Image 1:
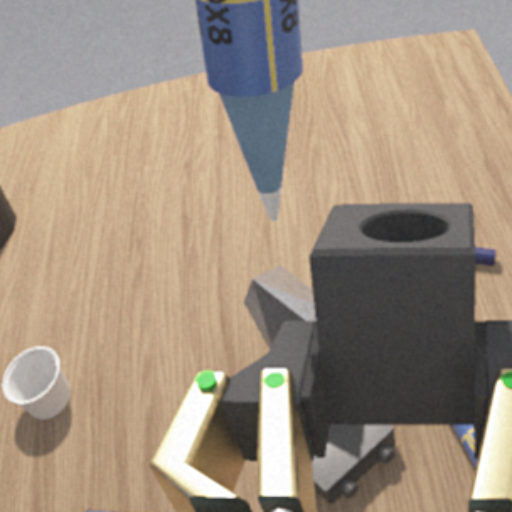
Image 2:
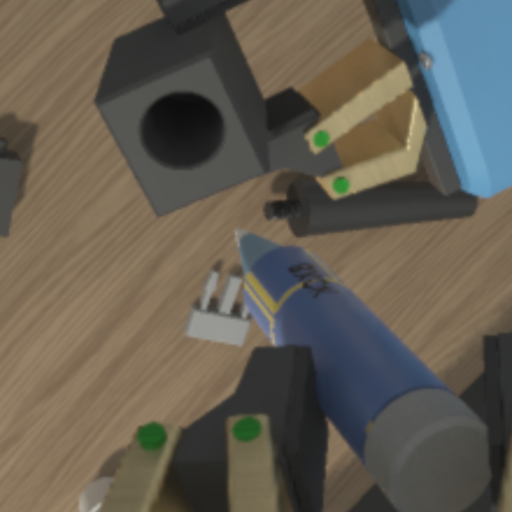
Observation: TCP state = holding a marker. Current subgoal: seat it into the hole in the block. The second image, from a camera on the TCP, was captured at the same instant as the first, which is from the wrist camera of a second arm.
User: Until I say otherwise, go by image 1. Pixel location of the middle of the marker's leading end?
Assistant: [273, 218]
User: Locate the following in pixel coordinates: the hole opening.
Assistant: [405, 224]
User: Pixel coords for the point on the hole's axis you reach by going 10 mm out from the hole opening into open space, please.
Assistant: [403, 180]
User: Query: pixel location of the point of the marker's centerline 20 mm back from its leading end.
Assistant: [263, 141]
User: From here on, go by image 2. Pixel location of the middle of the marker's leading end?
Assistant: [238, 232]
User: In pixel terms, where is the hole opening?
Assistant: [182, 130]
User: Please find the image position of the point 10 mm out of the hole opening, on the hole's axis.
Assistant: [180, 150]
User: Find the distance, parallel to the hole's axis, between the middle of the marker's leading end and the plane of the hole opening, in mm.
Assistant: 3 mm
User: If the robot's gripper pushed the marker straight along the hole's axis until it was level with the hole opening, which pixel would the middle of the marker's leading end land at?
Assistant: [238, 226]
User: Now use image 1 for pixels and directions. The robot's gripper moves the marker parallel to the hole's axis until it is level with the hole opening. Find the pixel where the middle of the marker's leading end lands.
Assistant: [275, 230]
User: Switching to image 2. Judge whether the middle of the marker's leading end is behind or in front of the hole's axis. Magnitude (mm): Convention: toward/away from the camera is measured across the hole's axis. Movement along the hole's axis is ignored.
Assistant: behind, 25 mm
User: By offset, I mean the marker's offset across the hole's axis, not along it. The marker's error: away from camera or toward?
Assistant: Away from the camera.
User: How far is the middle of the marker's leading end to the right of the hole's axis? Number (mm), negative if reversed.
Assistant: 14
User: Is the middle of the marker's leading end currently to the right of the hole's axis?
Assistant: yes
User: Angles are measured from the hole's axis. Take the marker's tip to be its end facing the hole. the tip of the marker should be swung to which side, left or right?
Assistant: right
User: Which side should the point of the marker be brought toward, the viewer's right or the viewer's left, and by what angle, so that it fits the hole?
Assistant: The viewer's right, 15°
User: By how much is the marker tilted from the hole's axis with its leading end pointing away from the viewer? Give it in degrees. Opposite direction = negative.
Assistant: 12
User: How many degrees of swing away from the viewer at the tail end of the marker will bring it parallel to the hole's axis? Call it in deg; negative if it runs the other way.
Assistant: 12
